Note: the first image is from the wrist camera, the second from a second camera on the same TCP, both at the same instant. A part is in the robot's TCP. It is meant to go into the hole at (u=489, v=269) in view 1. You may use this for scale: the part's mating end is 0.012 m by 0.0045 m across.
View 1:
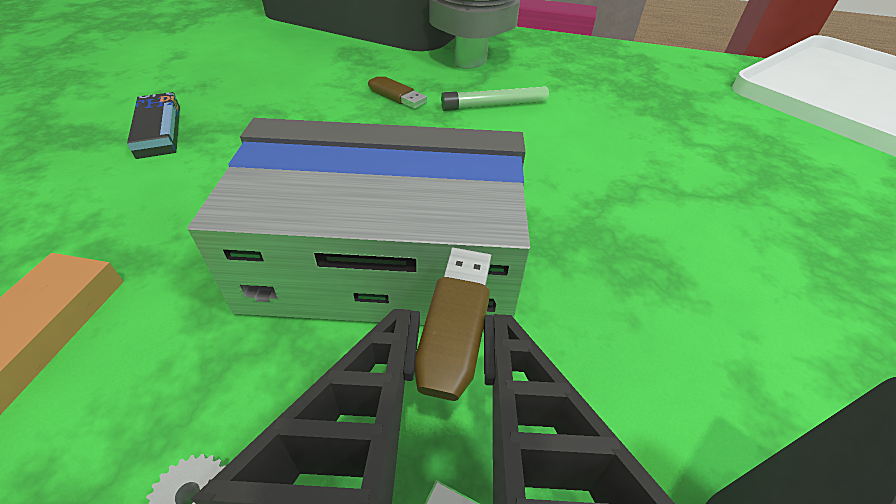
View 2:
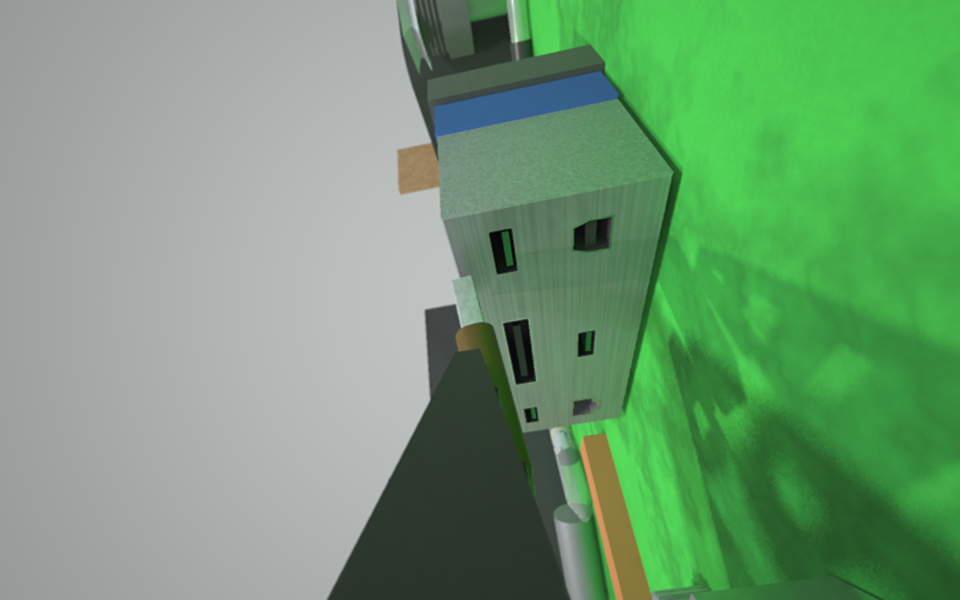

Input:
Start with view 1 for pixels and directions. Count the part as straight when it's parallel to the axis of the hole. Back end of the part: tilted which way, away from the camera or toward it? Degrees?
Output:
Away from the camera, 5°
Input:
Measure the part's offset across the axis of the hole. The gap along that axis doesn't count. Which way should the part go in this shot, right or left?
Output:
It should go right.
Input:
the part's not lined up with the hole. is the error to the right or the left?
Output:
to the left
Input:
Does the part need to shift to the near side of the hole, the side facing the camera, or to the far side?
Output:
far
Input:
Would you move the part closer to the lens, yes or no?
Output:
No
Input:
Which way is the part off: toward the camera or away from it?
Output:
Toward the camera, 10 mm.
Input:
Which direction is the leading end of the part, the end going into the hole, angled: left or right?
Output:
right
